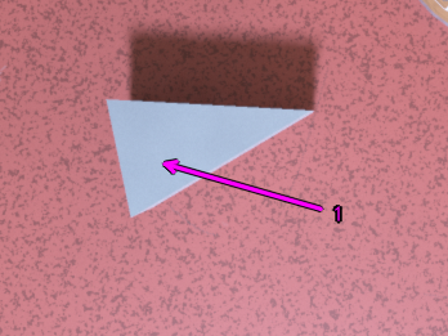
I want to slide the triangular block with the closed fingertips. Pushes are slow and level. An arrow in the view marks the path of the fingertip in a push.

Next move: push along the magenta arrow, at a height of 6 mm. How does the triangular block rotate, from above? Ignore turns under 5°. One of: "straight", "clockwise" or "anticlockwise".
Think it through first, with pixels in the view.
The push goes from (320, 208) to (165, 163).
In the view, it goes mostly left.
The center of mass is at (191, 140).
The push's line passes below the center of mass.
Pushing left, below the center of mass, turns it clockwise.
Answer: clockwise
